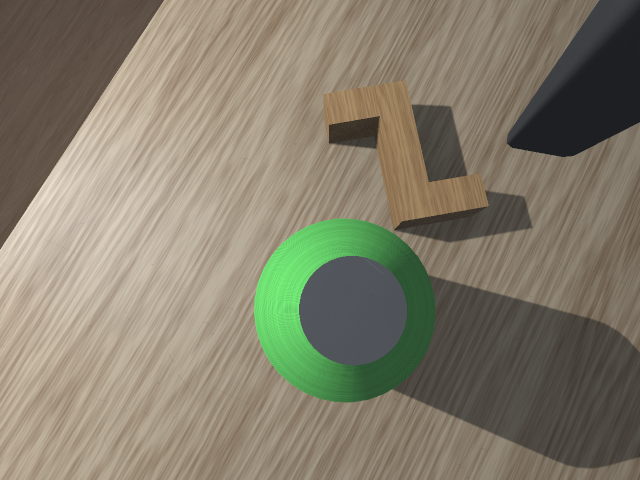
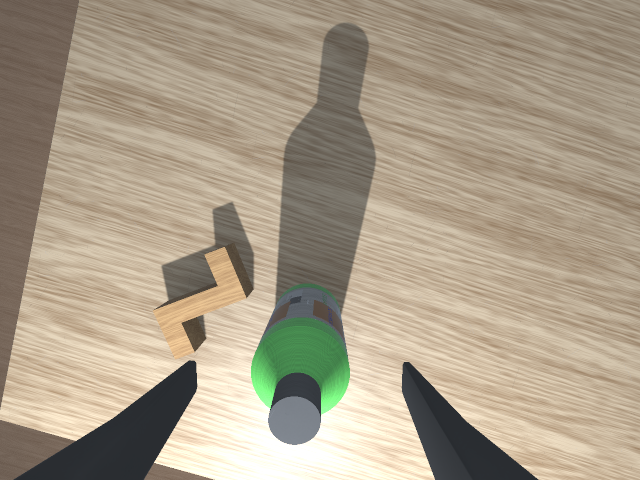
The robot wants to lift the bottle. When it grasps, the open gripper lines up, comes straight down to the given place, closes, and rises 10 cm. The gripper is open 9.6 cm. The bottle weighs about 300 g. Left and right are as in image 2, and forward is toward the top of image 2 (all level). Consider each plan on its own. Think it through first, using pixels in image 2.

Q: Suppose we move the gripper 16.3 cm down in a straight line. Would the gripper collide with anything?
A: Path of the gripper's tip: [299, 375] to [311, 283]
Height above the table: 16.6 cm to 0.3 cm
After 13.6 cm, the body of the gripper hits the bottle at [300, 358].
Answer: Yes.

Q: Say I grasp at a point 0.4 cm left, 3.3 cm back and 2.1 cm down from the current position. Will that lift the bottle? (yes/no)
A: Open fingertips: [207, 409] and [383, 410]
Their height above the table: 14.6 cm
Way in: clear.
The fingers overlap it by 0.6 cm from their tips.
Width at the pads: 2.7 cm
Once gripped, the pads press on it head-on.
Weight: about 300 g
Center of mass: [304, 343], 0.3 cm horizontally from the middle of where it's gripped
The pads can hold that.
Answer: yes

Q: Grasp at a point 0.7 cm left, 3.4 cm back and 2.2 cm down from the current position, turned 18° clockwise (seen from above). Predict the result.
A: Open fingertips: [206, 384] and [372, 436]
Their height above the table: 14.5 cm
Way in: clear.
The fingers overlap it by 0.7 cm from their tips.
Width at the pads: 2.7 cm
Once gripped, the pads press on it head-on.
Weight: about 300 g
Center of mass: [304, 343], 0.1 cm horizontally from the middle of where it's gripped
The pads can hold that.
Answer: It's held firmly, and lifts cleanly.

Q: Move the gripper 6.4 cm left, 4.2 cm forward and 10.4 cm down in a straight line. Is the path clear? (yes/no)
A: Path of the gripper's tip: [299, 375] to [227, 250]
Height above the table: 16.6 cm to 6.2 cm
Nothing is in the way.
Answer: yes

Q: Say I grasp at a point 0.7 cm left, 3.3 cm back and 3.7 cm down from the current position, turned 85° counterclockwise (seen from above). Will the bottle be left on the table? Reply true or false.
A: Open fingertips: [286, 464] and [300, 316]
Their height above the table: 12.9 cm
Way in: clear.
The fingers overlap it by 2.2 cm from their tips.
Width at the pads: 2.7 cm
Once gripped, the pads press on it head-on.
Weight: about 300 g
Center of mass: [304, 343], 0.3 cm horizontally from the middle of where it's gripped
The pads can hold that.
Answer: false

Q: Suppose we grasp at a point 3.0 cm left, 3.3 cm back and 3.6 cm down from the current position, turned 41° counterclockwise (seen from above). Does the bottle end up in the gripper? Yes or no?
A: Open fingertips: [195, 439] and [314, 343]
Their height above the table: 13.1 cm
Way in: clear.
The fingers overlap it by 2.1 cm from their tips.
They only catch its edge, so the first finger pushes it aside.
Answer: No

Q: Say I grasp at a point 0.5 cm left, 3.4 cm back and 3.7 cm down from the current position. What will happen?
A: Open fingertips: [216, 392] and [376, 394]
Their height above the table: 12.9 cm
Way in: clear.
The fingers overlap it by 2.2 cm from their tips.
Width at the pads: 2.7 cm
Once gripped, the pads press on it head-on.
Weight: about 300 g
Center of mass: [304, 343], 0.1 cm horizontally from the middle of where it's gripped
The pads can hold that.
Answer: It's held firmly, and lifts cleanly.

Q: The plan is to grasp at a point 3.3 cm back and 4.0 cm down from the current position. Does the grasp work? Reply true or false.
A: Open fingertips: [226, 388] and [383, 390]
Their height above the table: 12.6 cm
Way in: clear.
The fingers overlap it by 2.5 cm from their tips.
Width at the pads: 2.9 cm
Once gripped, the pads press on it about 20° from head-on.
Weight: about 300 g
Center of mass: [304, 343], 0.1 cm horizontally from the middle of where it's gripped
The pads can hold that.
Answer: true
